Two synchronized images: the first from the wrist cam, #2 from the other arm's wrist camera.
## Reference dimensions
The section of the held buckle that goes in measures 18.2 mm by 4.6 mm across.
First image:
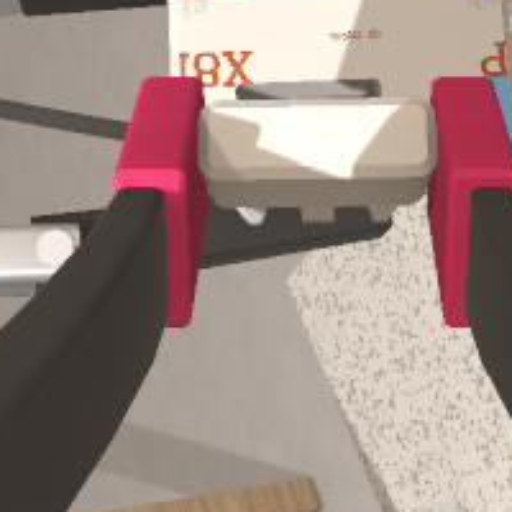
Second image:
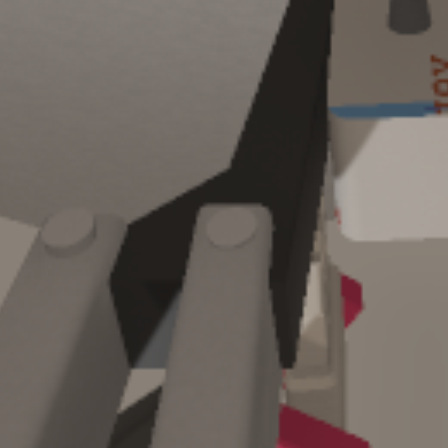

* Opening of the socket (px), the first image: (309, 100)
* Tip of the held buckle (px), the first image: (317, 202)
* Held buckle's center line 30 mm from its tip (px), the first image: (317, 146)
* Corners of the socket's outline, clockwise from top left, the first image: (235, 83), (380, 78), (383, 117), (237, 122)
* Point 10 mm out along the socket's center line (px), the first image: (315, 79)
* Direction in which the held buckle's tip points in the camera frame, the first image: [0.00, 0.29, 0.96]
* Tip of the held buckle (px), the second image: (304, 219)
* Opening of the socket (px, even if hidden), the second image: (414, 141)
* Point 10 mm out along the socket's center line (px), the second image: (416, 198)
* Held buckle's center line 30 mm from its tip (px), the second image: (318, 381)
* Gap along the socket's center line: 11.9 mm
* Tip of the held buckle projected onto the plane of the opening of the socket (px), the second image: (296, 151)
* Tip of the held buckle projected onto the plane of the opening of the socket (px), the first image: (310, 219)

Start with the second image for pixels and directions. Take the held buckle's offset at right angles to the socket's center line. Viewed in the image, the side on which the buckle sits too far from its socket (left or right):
Left

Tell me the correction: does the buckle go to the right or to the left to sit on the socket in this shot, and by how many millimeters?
To the right, 15.5 millimeters

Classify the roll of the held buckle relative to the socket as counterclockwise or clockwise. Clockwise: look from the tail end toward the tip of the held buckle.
Clockwise

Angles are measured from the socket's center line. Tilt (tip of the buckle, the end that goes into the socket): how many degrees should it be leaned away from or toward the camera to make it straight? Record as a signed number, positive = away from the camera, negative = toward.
-4.3°

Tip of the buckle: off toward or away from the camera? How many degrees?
Away, 4.3°

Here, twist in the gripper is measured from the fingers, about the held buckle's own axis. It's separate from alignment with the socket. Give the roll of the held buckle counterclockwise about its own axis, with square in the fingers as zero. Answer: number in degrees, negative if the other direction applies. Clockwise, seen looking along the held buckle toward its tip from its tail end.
+1.0

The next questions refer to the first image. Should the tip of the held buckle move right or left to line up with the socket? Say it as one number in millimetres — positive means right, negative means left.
-0.1

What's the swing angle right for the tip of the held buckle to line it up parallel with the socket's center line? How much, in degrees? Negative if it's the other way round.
-4.3
